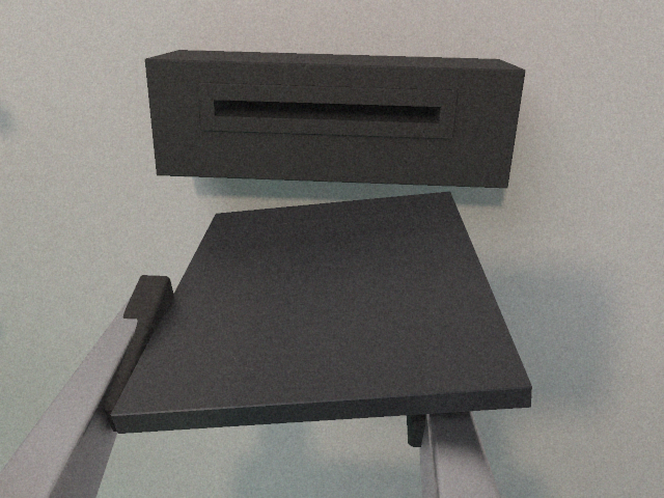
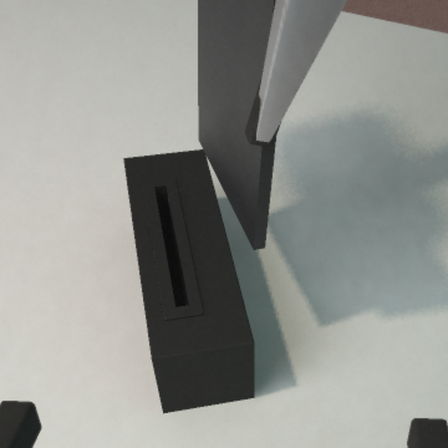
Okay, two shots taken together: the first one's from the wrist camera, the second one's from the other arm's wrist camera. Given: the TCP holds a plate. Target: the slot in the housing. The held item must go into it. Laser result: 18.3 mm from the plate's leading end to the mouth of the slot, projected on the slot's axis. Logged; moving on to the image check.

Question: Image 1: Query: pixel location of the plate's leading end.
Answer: [331, 209]
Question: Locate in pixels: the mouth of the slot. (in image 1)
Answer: [326, 111]
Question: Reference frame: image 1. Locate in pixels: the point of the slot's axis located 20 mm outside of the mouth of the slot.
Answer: [321, 124]
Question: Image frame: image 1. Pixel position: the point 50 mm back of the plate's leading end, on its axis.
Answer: [324, 304]
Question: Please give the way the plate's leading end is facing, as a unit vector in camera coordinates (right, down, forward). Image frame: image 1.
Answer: [0.03, -0.46, 0.89]
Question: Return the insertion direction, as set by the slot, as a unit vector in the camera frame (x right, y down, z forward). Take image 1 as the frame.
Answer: [0.05, -0.40, 0.92]
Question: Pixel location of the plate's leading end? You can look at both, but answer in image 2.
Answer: [229, 190]
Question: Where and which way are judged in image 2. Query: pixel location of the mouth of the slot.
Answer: [170, 241]
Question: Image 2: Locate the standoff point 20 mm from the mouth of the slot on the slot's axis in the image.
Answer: [164, 200]
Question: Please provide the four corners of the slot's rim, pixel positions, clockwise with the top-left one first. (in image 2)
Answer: [154, 186], [166, 185], [189, 305], [175, 307]
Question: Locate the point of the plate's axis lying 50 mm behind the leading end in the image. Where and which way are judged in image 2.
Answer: [234, 56]
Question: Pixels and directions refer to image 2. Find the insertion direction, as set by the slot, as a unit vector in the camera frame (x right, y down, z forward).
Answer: [-0.03, 0.58, 0.81]
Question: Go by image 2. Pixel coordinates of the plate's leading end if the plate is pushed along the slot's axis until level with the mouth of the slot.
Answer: [230, 228]
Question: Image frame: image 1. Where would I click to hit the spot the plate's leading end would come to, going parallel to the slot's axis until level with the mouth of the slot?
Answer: [334, 189]
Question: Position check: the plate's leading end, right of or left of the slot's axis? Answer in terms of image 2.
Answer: Right
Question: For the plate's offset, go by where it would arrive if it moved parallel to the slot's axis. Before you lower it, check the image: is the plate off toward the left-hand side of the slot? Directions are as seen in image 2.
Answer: No
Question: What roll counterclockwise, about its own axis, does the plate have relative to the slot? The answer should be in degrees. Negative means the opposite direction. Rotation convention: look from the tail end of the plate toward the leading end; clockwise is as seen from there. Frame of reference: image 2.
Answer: 8
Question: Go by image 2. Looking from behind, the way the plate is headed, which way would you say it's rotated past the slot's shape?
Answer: Counterclockwise.
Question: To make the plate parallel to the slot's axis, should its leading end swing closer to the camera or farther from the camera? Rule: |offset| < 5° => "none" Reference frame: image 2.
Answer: none
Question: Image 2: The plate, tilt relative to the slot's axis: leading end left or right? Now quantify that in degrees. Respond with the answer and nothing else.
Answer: Left, 4°
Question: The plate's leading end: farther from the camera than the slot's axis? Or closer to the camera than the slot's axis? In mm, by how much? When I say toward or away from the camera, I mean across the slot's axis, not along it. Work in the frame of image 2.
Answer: Farther, 5 mm
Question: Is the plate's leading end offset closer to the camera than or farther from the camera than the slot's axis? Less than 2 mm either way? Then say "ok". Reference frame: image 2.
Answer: Farther
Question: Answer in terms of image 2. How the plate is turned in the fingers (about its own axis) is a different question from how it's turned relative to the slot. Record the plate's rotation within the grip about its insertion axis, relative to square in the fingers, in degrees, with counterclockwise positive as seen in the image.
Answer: +8°
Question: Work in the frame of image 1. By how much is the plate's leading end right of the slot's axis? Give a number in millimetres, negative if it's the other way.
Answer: 3
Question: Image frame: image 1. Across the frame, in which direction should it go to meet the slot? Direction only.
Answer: left
